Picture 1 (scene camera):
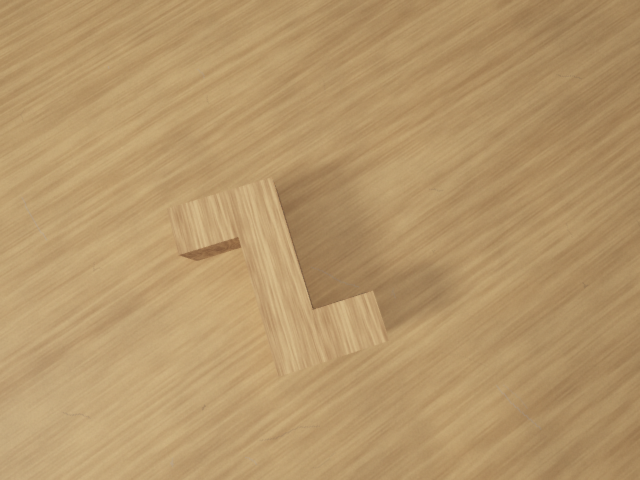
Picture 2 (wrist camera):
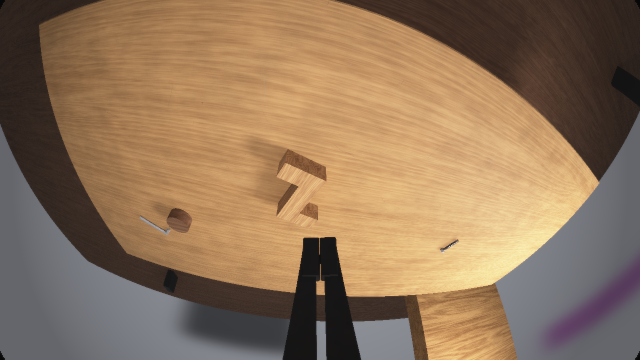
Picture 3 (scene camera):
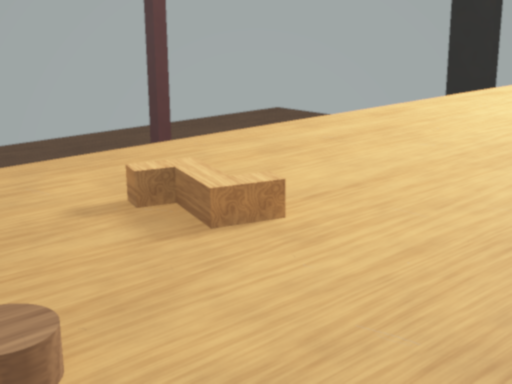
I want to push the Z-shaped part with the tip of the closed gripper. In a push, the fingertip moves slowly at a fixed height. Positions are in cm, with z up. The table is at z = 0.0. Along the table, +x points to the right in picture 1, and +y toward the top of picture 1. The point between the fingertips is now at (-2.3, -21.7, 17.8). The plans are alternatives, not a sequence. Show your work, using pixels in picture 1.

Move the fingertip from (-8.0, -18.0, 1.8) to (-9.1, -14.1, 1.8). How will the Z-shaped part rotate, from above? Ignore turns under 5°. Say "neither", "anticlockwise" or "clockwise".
Center of mass: (278, 274)
Path: (309, 395) to (289, 321)
Looking along the push, its line passes 0.1 cm left of the center of mass.
That leaves almost no lever to turn it.
Answer: neither

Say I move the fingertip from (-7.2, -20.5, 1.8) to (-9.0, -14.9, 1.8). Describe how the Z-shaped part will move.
Center of mass: (278, 274)
Path: (323, 443) to (291, 336)
Looking along the push, its line passes 0.2 cm left of the center of mass.
That leaves almost no lever to turn it.
Answer: It slides along with almost no turn.

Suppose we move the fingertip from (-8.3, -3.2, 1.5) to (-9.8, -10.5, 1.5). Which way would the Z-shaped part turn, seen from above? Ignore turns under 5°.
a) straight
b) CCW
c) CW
Center of mass: (278, 274)
Path: (304, 139) to (279, 258)
Looking along the push, its line passes 0.2 cm right of the center of mass.
The fingertip meets that side 61° from head-on, so it slides along it, and the force ends up right of the center of mass.
That turns it counterclockwise.
Answer: b

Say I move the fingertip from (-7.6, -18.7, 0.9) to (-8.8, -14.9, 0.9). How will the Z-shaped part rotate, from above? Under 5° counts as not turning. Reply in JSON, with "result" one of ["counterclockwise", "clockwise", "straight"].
Center of mass: (278, 274)
Path: (316, 404) to (296, 334)
The line of the push goes through the center of mass.
That leaves almost no lever to turn it.
Answer: {"result": "straight"}
